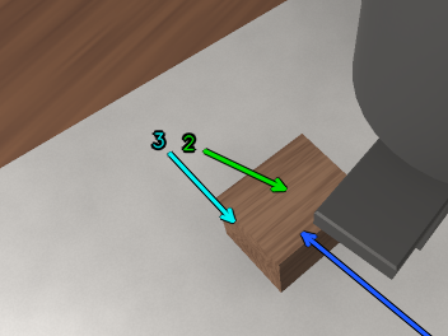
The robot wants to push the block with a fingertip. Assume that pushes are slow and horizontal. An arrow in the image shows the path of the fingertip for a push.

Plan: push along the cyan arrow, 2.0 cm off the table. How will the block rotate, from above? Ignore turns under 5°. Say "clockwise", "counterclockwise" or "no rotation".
counterclockwise
